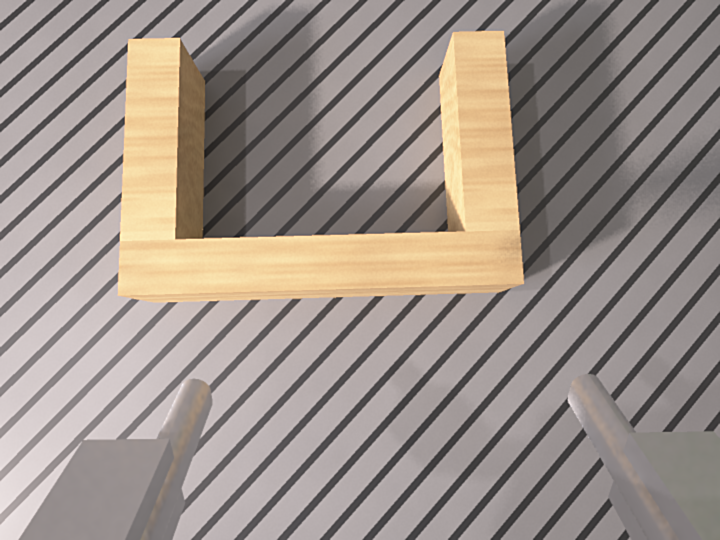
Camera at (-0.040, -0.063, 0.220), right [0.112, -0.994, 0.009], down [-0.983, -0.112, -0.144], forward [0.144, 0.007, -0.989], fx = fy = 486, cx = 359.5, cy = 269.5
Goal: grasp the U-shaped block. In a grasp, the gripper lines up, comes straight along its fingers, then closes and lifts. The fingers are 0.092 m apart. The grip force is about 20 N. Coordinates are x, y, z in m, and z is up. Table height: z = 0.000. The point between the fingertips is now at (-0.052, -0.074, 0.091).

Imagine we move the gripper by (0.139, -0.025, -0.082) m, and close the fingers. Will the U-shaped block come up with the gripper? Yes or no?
Yes

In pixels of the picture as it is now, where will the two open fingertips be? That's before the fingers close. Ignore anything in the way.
(362, 76) and (559, 75)

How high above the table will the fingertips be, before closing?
0.009 m

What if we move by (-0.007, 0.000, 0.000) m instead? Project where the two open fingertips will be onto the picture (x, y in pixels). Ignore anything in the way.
(207, 422) and (567, 418)

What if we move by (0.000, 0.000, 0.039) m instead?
(147, 418) and (663, 411)

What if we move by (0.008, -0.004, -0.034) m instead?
(258, 360) and (537, 357)
